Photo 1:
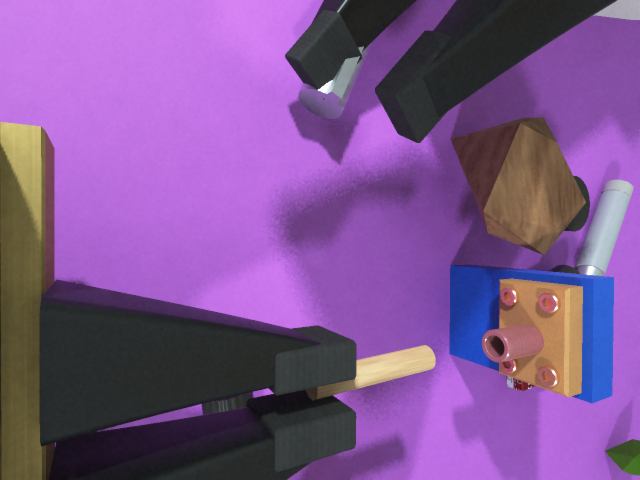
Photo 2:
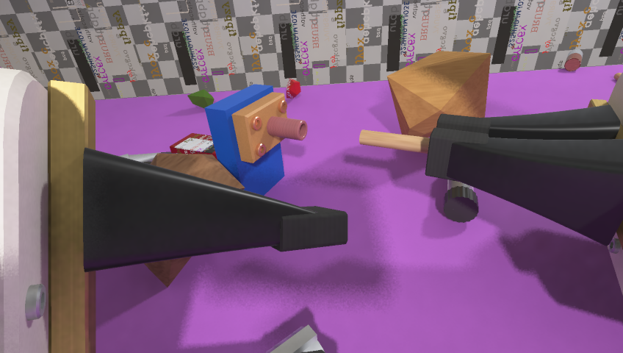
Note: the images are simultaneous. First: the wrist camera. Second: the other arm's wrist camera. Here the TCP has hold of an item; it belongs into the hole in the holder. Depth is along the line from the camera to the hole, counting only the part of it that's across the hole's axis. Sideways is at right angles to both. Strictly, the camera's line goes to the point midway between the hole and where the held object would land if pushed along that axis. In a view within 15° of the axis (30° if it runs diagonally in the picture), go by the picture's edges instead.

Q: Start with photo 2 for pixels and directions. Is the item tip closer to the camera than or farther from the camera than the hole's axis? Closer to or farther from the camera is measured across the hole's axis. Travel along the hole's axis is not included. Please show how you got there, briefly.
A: Photo 2: tip at (361, 137), hole at (303, 130)
Photo 1: tip at (426, 357), hole at (494, 346)
Let g be the gap along the axis, d the offset away from photo 2's camera, and s the offset downward in photo 2
s ≈ -1.0 mm
In photo 2 it looks 27.2 mm out along the axis: 0.88 g + 0.47 d = 27.2
In photo 1 it looks -0.7 mm across the axis (down is positive): 0.64 d - 0.77 s = -0.7
Solving: g = 32.1 mm, d = -2.3 mm
Answer: closer
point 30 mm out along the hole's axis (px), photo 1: (426, 359)
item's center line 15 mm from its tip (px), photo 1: (385, 367)
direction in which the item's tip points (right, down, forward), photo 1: [0.88, -0.03, 0.48]
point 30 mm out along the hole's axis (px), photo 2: (358, 138)
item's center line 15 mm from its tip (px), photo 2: (394, 141)
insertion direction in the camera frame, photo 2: [-0.88, -0.19, 0.43]
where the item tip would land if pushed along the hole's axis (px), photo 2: (301, 128)
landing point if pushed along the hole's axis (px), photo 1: (499, 342)
